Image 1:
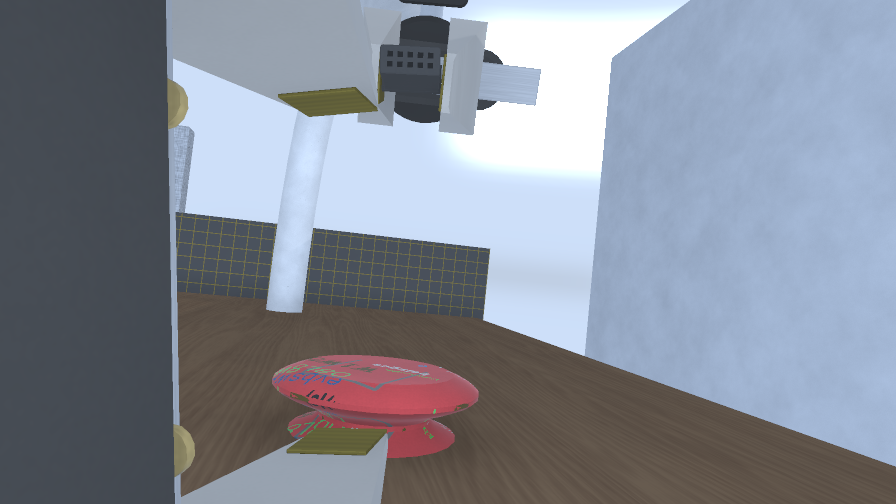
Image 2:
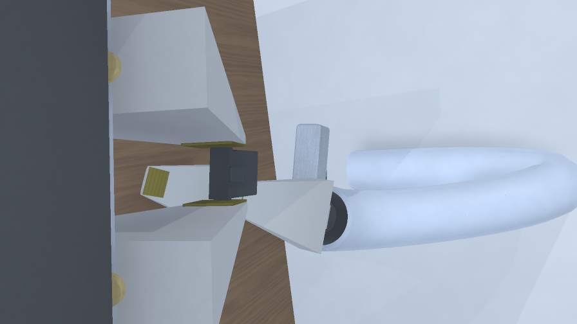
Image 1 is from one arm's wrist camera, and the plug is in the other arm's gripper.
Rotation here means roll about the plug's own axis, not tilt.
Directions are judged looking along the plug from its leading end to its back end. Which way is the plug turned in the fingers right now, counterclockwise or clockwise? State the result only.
counterclockwise

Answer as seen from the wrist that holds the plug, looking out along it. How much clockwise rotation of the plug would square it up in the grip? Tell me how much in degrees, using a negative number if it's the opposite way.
-4

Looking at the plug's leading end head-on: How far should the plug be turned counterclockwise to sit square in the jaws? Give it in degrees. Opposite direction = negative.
-4
